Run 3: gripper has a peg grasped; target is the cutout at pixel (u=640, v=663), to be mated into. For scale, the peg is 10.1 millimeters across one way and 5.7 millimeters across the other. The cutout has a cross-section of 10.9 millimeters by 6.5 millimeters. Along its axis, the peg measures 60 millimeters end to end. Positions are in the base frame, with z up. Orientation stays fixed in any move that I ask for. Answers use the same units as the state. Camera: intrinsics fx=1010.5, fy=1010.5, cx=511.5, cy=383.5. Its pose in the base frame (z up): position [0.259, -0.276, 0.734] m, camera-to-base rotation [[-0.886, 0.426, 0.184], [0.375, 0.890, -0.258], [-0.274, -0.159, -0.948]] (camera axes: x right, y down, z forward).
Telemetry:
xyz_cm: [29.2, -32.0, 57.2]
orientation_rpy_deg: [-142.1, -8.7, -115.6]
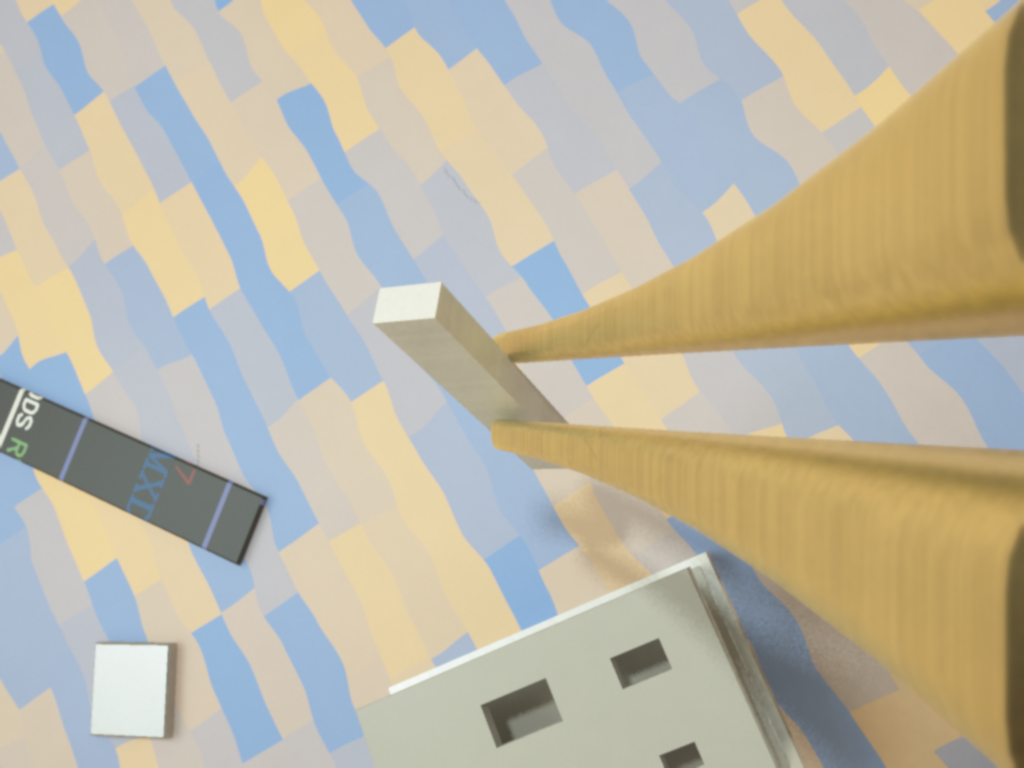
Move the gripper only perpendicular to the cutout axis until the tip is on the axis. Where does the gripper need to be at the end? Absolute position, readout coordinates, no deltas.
[29.7, -27.8, 57.2]
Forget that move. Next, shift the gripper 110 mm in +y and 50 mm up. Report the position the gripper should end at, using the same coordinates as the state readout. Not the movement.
[29.2, -21.0, 62.2]
